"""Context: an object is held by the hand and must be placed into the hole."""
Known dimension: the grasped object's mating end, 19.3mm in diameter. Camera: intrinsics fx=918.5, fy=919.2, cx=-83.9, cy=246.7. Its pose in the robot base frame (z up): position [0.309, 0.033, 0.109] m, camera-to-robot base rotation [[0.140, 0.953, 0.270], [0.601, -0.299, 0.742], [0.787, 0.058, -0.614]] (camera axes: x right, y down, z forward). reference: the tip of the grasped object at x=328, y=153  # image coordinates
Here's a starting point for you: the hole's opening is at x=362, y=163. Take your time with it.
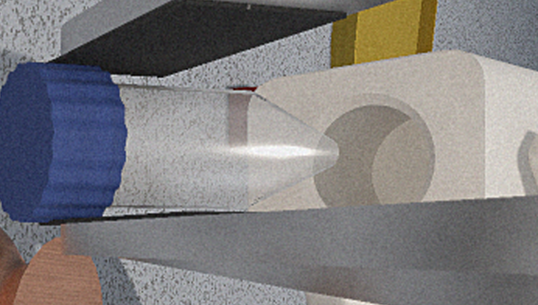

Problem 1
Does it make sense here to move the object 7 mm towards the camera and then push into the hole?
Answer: Not yet. That move goes the wrong way. Swing the object's back end 4 degrees up in the image and 19 degrees towards the camera, pivoting on its tip. Move the object 7 mm away from the camera. Then guide it straight in.

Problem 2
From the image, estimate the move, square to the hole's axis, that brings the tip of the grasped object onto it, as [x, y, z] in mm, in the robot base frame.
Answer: [0.8, 1.7, -6.3]

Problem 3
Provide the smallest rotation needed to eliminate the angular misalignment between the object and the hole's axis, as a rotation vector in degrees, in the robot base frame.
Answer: [-18, 6, -1]
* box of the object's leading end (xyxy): [318, 139, 338, 167]
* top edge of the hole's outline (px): x=373, y=103
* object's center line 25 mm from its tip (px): x=199, y=149
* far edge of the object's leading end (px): x=318, y=152
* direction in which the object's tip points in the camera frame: [0.96, 0.00, 0.29]
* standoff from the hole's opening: 23 mm
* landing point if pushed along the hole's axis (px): x=397, y=161
